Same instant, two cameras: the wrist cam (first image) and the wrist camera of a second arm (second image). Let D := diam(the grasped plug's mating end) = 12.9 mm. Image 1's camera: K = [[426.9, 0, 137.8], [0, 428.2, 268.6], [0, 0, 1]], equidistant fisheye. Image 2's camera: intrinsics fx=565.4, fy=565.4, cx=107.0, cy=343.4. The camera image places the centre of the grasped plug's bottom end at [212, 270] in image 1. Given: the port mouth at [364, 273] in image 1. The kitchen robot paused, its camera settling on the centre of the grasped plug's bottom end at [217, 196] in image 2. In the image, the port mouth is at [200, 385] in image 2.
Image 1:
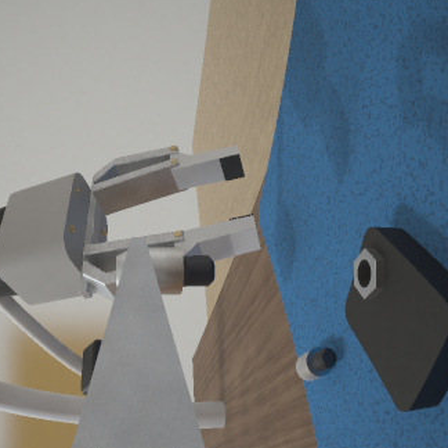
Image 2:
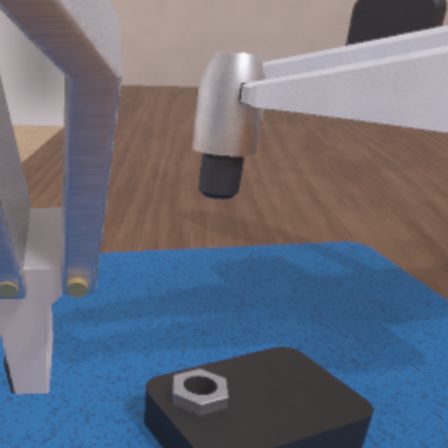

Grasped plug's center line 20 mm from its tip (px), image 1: [165, 271]
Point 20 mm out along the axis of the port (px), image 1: [326, 273]
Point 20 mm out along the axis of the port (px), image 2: [205, 340]
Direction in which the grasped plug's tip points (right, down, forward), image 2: [-0.05, 0.88, 0.47]
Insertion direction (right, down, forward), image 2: [-0.01, 0.86, 0.51]
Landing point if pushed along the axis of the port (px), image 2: [197, 383]
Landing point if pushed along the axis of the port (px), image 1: [364, 270]
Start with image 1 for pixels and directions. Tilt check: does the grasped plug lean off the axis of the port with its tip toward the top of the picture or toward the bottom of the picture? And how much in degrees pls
0°
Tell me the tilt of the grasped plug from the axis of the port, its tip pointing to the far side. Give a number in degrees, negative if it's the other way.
4
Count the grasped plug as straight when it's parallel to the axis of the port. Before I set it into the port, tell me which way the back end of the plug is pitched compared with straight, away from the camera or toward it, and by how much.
Toward the camera by 4°
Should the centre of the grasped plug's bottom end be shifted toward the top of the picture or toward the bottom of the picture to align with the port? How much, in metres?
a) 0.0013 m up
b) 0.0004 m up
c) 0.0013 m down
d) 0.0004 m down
c
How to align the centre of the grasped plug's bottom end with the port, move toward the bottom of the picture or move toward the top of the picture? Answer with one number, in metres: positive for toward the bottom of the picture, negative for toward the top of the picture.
0.0013
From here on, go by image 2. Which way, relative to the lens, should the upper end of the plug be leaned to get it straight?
Toward the lens
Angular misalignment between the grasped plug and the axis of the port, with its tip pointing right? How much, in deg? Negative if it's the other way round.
-2
